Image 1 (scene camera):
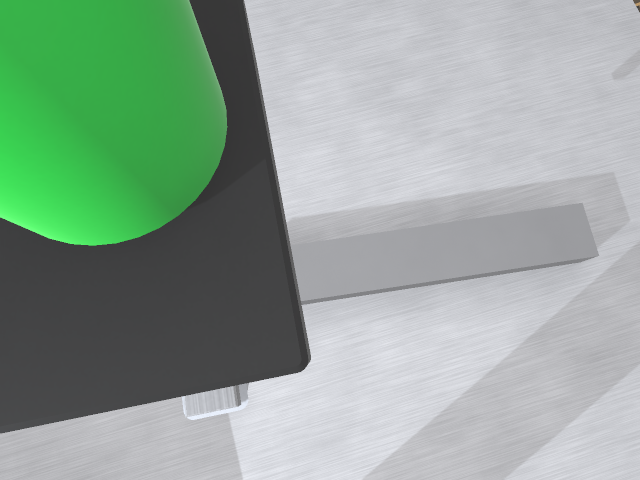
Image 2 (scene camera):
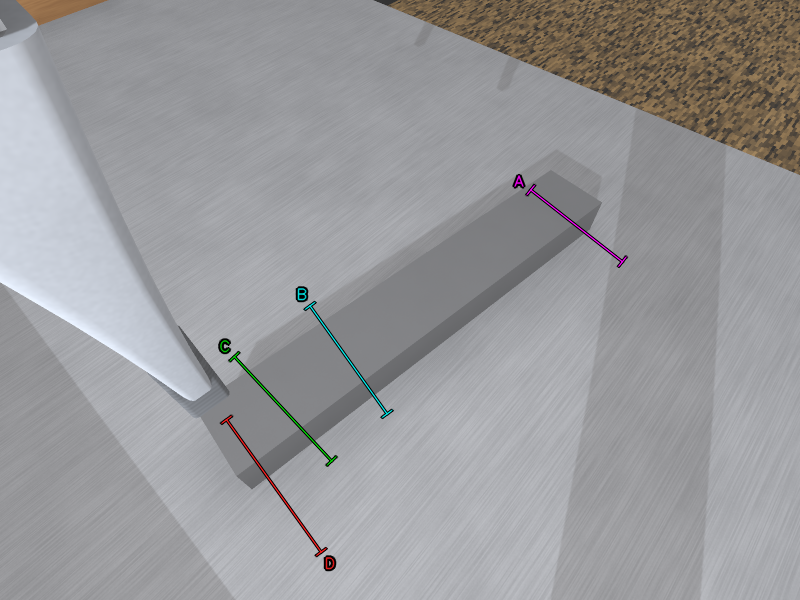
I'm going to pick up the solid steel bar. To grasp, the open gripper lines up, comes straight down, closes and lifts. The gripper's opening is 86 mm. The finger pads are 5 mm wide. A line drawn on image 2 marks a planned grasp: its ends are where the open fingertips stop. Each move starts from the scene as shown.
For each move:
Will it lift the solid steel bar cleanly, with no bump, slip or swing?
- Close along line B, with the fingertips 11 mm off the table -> No
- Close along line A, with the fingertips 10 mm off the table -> No
